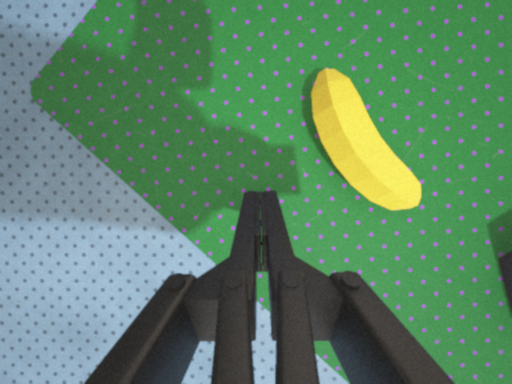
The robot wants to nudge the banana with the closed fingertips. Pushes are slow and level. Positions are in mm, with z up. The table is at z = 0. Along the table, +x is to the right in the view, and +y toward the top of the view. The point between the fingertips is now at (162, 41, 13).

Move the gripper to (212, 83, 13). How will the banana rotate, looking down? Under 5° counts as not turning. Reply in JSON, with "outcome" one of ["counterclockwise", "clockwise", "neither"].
{"outcome": "clockwise"}

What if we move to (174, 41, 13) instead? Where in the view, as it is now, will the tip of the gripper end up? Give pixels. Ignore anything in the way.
(282, 207)

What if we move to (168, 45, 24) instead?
(271, 200)

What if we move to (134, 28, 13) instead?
(210, 230)
